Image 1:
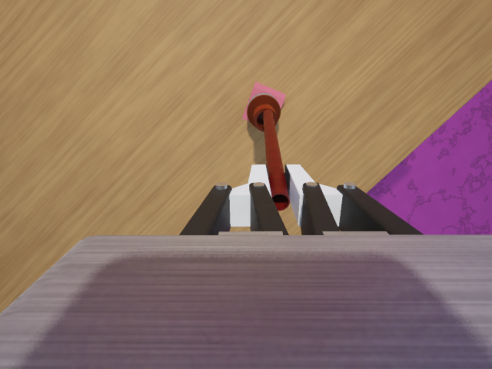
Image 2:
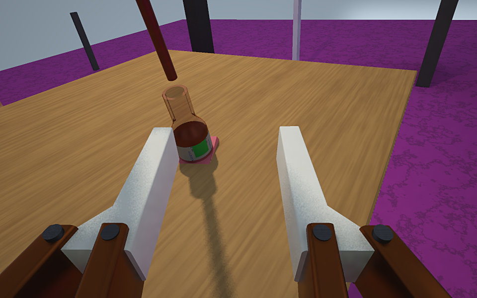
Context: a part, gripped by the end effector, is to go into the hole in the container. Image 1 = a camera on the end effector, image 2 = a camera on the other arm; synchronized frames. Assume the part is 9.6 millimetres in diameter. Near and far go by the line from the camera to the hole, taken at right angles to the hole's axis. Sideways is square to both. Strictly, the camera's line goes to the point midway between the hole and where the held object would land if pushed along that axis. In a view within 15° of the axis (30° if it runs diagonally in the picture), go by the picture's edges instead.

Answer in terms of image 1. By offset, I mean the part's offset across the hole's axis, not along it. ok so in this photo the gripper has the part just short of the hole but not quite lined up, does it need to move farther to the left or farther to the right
farther to the left

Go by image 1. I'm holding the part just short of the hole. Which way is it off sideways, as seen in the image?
Right.

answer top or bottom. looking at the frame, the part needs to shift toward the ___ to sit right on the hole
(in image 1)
bottom

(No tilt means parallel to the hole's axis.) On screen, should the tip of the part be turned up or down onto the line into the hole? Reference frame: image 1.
down
